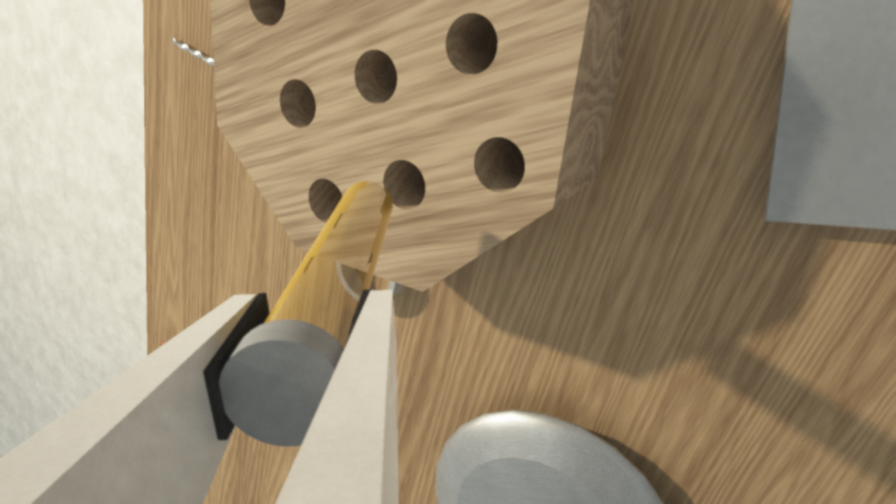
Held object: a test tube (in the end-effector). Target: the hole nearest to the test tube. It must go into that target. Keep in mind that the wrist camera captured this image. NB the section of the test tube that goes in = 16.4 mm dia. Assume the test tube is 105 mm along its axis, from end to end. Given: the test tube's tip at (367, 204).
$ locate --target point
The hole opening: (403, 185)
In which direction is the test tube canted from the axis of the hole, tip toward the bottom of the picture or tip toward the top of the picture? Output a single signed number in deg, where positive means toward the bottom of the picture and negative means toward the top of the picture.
-12
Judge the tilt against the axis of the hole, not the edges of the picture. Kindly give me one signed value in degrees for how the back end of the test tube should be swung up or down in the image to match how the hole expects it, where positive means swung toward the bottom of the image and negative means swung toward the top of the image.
-12°
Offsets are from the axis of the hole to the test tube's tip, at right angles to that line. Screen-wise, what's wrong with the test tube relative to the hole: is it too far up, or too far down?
It's too far down on the screen.
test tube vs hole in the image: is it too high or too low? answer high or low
low
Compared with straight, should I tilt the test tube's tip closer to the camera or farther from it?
Closer to the camera.
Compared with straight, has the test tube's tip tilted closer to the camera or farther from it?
Farther from the camera.
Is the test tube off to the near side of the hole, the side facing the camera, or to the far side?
far
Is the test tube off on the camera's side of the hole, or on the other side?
the other side
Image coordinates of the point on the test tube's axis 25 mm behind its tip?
(356, 229)
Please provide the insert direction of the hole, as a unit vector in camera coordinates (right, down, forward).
[0.48, -0.29, 0.82]
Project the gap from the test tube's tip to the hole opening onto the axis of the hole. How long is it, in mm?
21.7 mm
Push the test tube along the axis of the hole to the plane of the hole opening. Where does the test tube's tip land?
(404, 191)
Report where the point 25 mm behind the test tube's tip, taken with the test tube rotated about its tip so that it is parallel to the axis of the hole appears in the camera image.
(316, 224)
